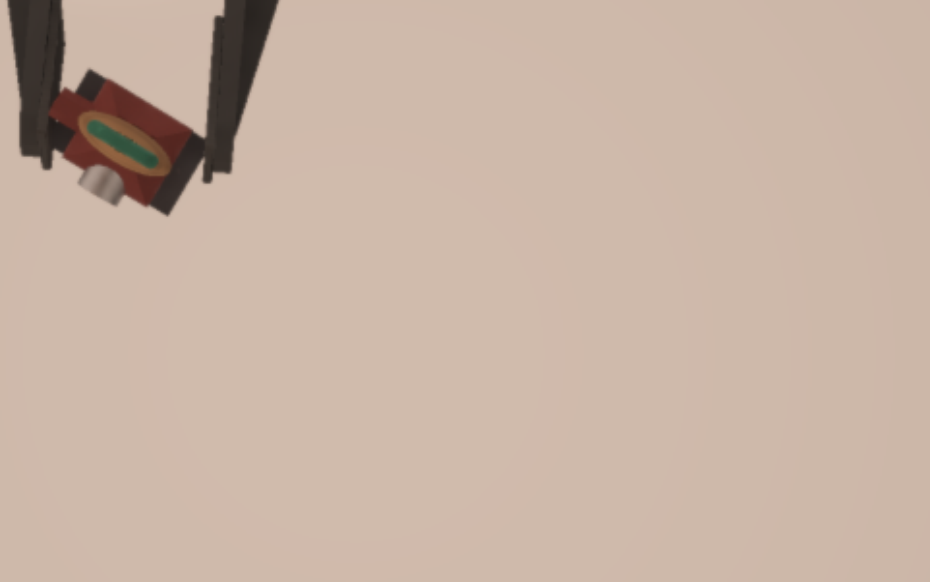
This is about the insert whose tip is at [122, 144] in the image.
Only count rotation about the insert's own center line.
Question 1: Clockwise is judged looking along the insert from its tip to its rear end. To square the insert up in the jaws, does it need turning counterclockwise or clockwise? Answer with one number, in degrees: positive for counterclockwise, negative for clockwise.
26.4
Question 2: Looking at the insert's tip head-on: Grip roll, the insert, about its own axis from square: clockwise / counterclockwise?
clockwise
